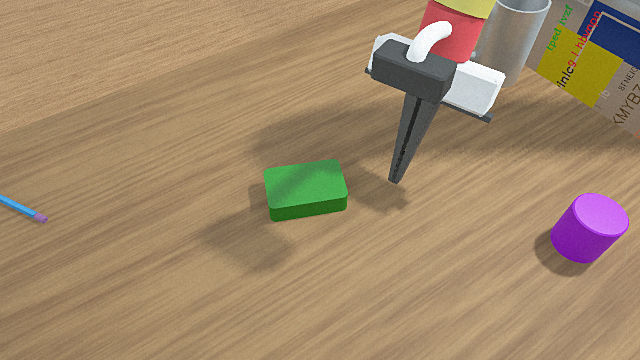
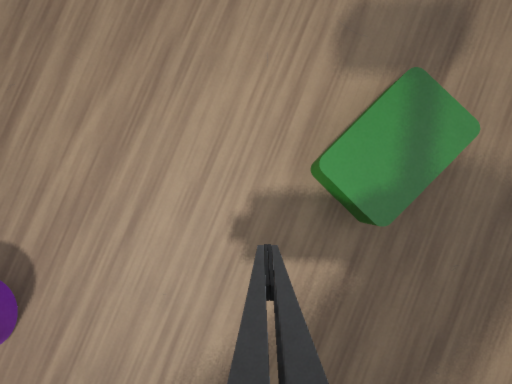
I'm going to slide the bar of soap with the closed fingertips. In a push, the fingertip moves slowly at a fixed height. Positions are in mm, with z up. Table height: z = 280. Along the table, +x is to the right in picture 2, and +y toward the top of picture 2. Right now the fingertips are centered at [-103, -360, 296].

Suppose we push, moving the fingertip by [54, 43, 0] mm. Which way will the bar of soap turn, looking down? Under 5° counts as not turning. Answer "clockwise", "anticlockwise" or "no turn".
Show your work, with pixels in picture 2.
The push goes from [267, 250] to [355, 180].
In picture 2, it goes mostly right.
The center of mass is at [388, 150].
The push's line passes through the center of mass.
Pushing right, through the center of mass, slides it with almost no turn.
Answer: no turn
